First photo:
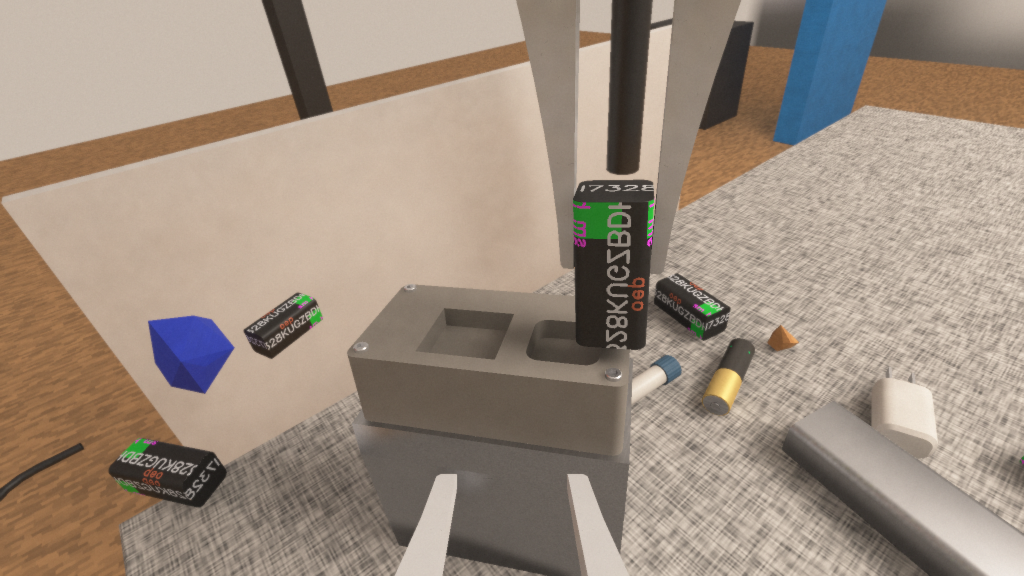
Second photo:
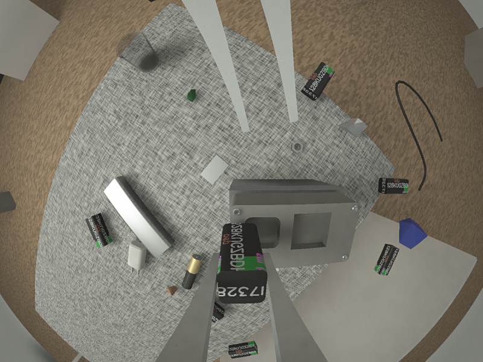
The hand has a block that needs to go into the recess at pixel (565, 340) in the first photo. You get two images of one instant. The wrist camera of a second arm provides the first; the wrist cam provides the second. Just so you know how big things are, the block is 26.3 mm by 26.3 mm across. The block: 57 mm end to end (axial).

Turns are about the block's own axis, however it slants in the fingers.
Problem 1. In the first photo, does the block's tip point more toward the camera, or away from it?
away
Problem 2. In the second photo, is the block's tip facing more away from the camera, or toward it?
away
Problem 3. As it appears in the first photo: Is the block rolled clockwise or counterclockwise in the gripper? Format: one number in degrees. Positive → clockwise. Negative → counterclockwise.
0
